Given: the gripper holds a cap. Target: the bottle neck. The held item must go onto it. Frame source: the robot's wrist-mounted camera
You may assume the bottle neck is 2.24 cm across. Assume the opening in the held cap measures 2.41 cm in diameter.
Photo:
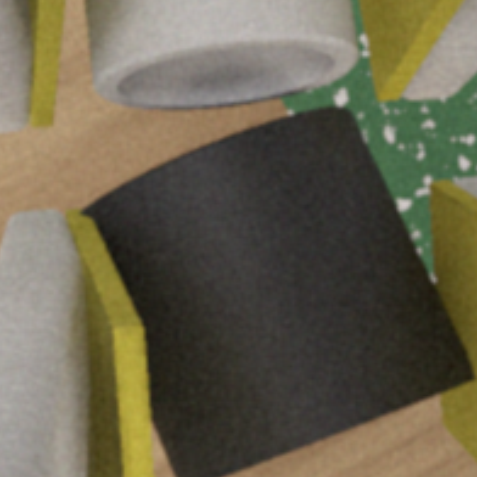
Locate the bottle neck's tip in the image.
[225, 77]
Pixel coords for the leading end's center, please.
[208, 168]
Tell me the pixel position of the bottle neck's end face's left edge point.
[99, 92]
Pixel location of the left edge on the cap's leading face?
[70, 225]
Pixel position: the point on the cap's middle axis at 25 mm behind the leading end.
[324, 427]
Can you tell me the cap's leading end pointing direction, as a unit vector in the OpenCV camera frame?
[-0.35, -0.89, 0.30]
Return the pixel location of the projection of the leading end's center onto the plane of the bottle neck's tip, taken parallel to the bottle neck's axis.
[202, 119]
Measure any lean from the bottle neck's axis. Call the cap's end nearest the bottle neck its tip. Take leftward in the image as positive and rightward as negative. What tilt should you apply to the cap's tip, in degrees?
-16°
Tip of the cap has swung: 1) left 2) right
1
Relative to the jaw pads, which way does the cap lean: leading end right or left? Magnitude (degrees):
left, 17 degrees
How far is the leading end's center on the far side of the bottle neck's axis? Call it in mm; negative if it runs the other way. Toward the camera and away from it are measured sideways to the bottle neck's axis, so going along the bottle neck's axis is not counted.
14.4
